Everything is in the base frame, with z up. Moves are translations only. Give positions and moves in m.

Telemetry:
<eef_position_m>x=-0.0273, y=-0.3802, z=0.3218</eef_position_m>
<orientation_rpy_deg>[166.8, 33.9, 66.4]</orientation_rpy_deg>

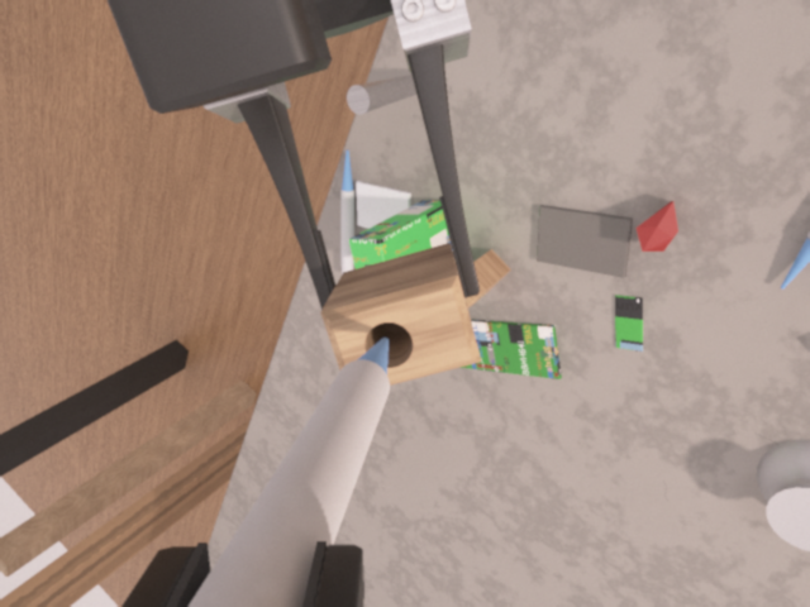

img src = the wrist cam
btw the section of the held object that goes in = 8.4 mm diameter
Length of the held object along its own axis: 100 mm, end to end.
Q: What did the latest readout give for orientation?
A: [166.8, 33.9, 66.4]
